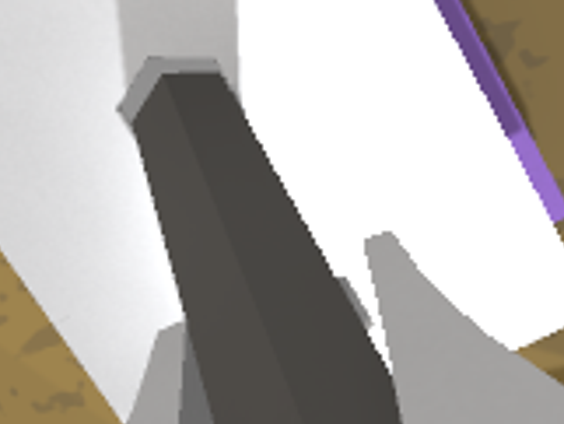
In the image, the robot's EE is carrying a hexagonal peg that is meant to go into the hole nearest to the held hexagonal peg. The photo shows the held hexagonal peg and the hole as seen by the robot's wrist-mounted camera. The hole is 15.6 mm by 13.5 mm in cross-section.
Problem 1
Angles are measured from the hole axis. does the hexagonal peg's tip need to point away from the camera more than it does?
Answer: no

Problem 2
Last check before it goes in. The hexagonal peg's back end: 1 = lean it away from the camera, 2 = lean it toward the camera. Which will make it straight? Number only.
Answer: 1

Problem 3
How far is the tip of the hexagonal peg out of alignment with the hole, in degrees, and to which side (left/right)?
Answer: 10 degrees, left

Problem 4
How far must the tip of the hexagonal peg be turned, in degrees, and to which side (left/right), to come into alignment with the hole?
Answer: 10 degrees, right

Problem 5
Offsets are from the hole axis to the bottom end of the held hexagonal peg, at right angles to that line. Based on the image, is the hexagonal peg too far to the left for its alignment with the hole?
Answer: No

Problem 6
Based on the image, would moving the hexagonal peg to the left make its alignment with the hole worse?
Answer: No
